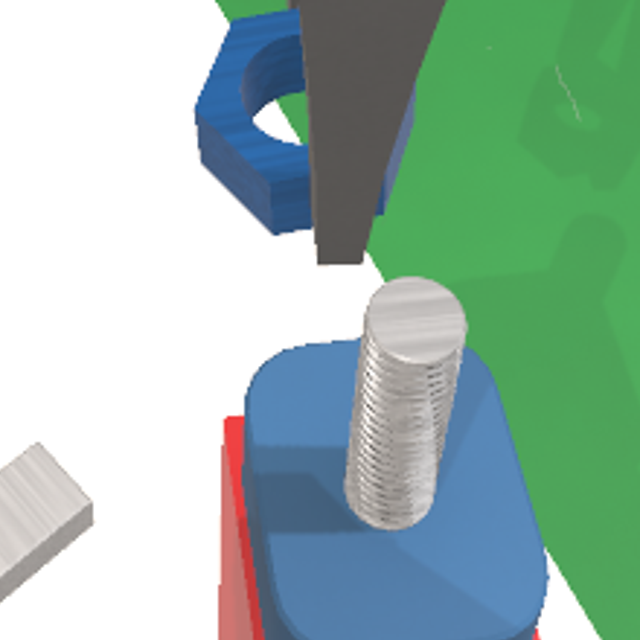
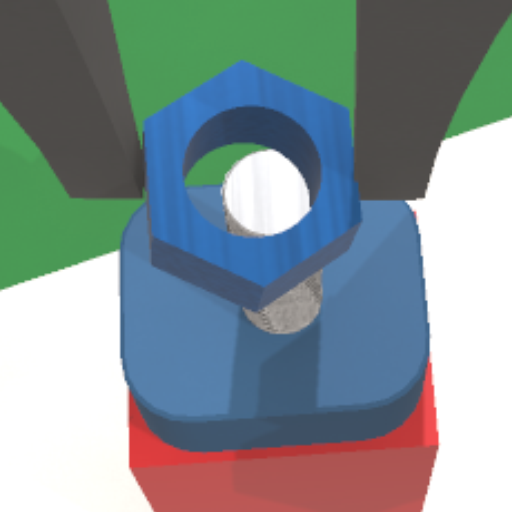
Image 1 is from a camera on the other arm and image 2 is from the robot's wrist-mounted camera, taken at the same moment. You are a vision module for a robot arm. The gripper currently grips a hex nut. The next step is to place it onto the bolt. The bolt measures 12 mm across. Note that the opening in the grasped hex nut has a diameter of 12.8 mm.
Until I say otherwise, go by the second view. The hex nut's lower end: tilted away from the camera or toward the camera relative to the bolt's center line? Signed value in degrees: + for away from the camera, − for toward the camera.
+5
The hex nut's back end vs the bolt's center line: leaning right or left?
Right
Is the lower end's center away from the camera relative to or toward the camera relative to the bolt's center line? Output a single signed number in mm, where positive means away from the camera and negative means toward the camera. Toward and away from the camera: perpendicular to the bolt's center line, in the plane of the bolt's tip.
-13.5
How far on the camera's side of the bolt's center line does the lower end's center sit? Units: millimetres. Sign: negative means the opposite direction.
+13.5
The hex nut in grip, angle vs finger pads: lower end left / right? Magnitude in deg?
7 degrees left
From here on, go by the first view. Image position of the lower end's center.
[307, 144]
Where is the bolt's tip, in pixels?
[415, 317]
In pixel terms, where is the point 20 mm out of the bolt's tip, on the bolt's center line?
[433, 208]
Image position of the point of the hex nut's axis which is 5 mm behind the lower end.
[307, 117]
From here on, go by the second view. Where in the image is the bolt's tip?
[270, 192]
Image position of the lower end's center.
[245, 204]
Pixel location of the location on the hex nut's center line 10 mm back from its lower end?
[252, 171]
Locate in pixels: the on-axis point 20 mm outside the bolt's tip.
[263, 120]
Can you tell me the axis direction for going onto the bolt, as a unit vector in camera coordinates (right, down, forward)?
[-0.02, 0.40, 0.92]
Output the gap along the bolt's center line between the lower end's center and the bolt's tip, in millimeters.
30.0
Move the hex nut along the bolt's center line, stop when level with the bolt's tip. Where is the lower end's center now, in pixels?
[259, 301]
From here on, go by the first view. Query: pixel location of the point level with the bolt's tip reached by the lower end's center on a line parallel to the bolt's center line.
[295, 315]
